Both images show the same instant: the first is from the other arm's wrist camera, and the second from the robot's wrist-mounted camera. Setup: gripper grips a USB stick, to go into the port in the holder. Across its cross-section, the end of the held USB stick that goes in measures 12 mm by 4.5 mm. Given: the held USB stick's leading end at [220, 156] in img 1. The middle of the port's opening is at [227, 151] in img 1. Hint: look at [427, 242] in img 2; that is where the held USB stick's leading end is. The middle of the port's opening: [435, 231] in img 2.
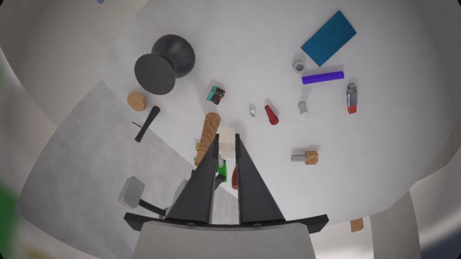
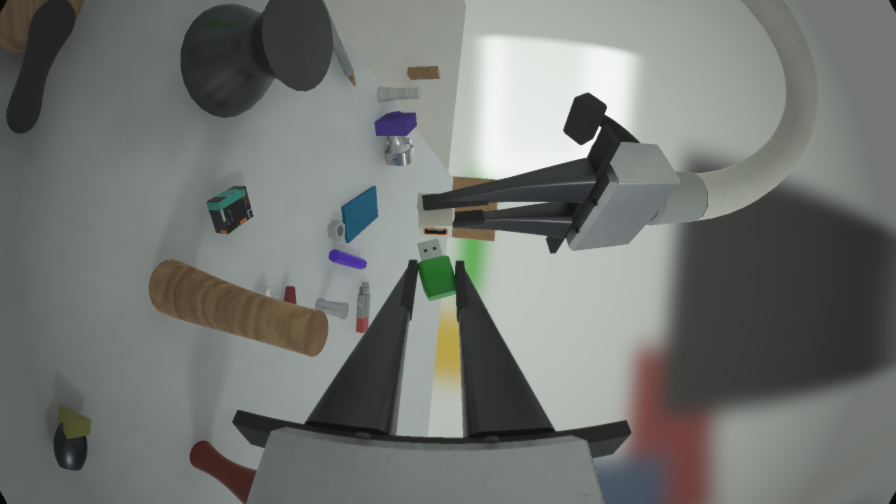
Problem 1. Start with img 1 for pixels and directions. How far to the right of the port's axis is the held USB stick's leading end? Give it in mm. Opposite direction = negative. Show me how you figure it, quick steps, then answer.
Tip at [220, 156], port at [227, 151]
Gap along the axis ≈ 12.8 mm
Pushed straight in, it lands at [219, 148]
Its miss has a component of 7.4 px left
Scale that way ≈ 0.9 px/mm
Offset = 7.4 / 0.9 = 8.2 mm
Answer: -8.2

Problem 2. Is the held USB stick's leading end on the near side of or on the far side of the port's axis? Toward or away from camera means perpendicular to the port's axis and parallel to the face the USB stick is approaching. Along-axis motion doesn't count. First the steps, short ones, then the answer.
Img 1: tip at [220, 156], port at [227, 151]
Img 2: tip at [427, 242], port at [435, 231]
Let g be the gap along the axis, d the offset away from img 1's camera, and s the offset to the right in img 1
s ≈ -8.2 mm
In img 1 it looks 6.0 mm out along the axis: 0.7 g - 0.71 d - 0.02 s = 6.0
In img 2 it looks -4.3 mm across the axis (right is positive): -1.0 d - 0.03 s = -4.3
Solving: g = 12.9 mm, d = 4.5 mm
Answer: Far side

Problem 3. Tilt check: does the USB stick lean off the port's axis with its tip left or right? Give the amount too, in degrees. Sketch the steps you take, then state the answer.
Tip at [220, 156]
20 mm back along its center line: [222, 170]
If it were straight, that would be at [221, 167]
The difference has a component of 1.3 px right
At about 0.8 px/mm, that's 1.3 / 0.8 = 1.6 mm
Its back end leans asin(1.6 / 20) = 5° that way, so its tip points left
Answer: 5 degrees left

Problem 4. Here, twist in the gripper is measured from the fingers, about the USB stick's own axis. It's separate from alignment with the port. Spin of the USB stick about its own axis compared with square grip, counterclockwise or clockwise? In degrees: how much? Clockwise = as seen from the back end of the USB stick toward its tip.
1 degree clockwise

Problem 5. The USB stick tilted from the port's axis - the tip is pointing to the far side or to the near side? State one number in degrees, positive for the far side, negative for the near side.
17

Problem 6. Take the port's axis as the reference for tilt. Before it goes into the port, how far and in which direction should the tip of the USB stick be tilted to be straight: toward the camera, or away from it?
17° toward the camera

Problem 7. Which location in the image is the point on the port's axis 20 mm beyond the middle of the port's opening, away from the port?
[227, 163]

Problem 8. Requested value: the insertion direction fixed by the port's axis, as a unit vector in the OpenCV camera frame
[0.00, -0.79, -0.61]

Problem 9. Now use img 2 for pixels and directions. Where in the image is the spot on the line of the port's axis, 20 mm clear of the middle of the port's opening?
[434, 260]

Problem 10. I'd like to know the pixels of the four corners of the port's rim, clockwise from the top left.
[424, 228], [445, 229], [445, 234], [425, 233]

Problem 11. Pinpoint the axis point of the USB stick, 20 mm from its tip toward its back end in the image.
[436, 274]

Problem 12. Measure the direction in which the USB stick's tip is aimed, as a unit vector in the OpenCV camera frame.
[-0.27, -0.89, 0.37]

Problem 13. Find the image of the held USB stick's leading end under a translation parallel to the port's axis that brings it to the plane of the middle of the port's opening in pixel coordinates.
[428, 223]
